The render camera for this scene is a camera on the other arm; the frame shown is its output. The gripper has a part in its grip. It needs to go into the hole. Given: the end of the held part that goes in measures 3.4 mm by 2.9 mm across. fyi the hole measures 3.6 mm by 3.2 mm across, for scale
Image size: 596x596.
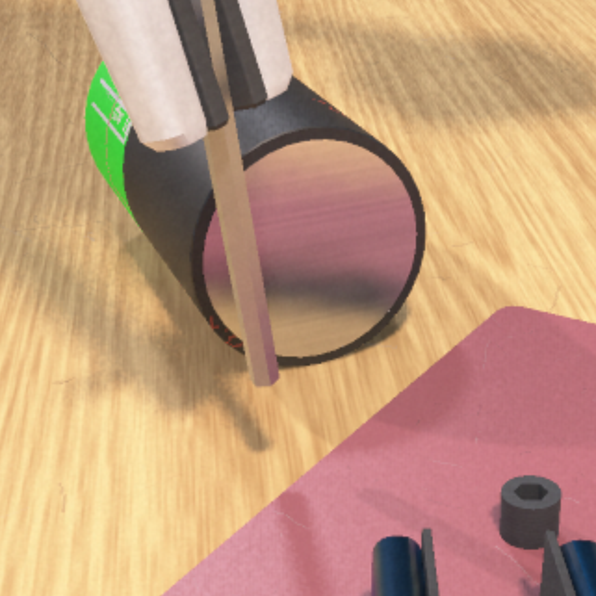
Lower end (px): (265, 380)
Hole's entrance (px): (531, 491)
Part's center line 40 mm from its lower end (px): (199, 21)
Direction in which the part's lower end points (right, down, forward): [0.08, 0.74, 0.67]
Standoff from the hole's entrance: 4 mm
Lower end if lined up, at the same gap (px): (532, 460)
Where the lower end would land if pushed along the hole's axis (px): (267, 409)
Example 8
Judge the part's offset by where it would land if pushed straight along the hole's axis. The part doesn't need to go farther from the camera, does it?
No, it doesn't.
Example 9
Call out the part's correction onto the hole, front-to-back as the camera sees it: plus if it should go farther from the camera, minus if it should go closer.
-18 mm
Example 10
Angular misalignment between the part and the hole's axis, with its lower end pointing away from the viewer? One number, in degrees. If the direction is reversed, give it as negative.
6
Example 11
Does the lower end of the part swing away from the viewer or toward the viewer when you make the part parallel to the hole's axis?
Toward
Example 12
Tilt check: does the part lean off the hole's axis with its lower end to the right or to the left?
Right
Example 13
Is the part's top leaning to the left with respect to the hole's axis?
Yes
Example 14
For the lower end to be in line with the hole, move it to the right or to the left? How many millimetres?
Right, 28 mm
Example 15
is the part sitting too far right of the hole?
no
